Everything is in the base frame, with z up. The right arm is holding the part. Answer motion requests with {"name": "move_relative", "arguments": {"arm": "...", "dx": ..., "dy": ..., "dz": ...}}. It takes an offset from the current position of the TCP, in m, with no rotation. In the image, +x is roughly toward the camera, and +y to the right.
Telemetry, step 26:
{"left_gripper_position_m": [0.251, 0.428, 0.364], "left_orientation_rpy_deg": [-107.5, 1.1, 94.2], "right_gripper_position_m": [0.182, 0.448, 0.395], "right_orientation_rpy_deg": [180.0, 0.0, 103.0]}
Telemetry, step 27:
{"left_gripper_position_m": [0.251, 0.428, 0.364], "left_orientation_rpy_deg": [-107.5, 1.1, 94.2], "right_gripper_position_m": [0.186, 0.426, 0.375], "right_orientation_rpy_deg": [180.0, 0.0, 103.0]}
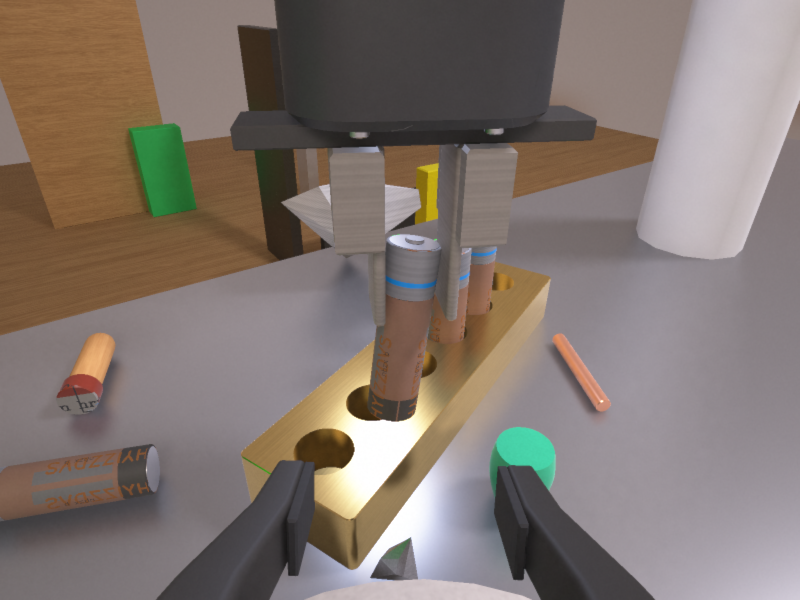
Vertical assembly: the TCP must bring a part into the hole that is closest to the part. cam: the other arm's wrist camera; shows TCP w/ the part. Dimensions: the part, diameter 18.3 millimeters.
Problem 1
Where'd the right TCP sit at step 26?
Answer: [0.182, 0.448, 0.395]
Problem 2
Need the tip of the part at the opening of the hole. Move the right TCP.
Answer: {"name": "move_relative", "arguments": {"arm": "right", "dx": -0.006, "dy": -0.008, "dz": -0.003}}
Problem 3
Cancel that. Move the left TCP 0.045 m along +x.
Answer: {"name": "move_relative", "arguments": {"arm": "left", "dx": 0.045, "dy": 0.000, "dz": 0.000}}
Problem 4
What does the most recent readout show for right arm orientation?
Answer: [180.0, 0.0, 103.0]
